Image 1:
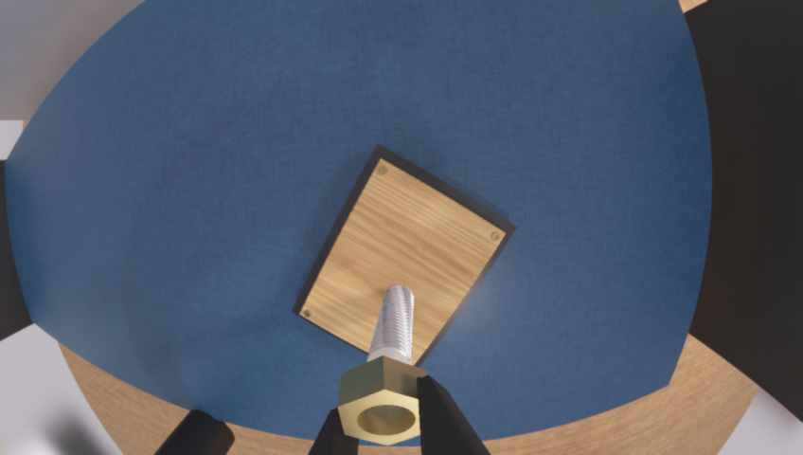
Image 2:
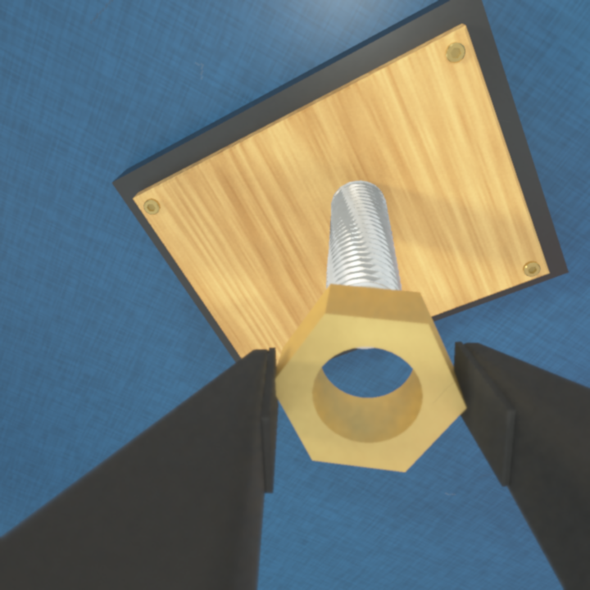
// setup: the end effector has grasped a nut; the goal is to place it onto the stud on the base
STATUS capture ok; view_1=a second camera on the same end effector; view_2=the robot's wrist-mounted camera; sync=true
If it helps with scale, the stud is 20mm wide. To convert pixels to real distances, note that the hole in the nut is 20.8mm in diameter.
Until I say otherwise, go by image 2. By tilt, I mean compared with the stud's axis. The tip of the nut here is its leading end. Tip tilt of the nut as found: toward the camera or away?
As found, the tip is tilted 10° away from the camera.
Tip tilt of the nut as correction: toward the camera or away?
As correction, the tip should be tilted 10° toward the camera.
